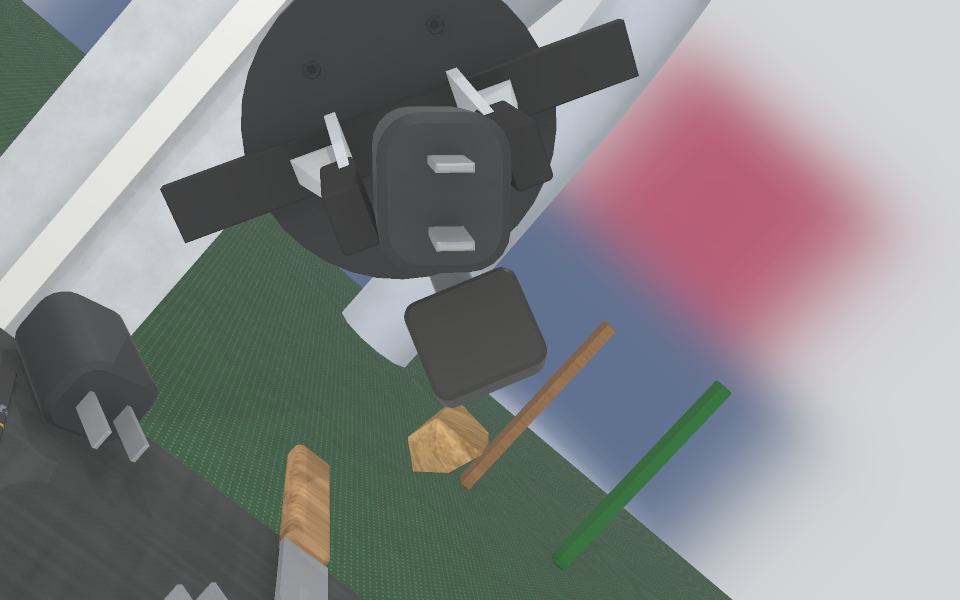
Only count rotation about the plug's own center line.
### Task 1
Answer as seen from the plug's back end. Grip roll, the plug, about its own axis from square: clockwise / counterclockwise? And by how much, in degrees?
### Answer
counterclockwise, 20°

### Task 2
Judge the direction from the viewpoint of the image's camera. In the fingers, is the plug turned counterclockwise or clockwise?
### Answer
clockwise

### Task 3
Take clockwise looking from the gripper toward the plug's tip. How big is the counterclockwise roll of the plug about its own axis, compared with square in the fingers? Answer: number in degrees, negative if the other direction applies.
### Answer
20
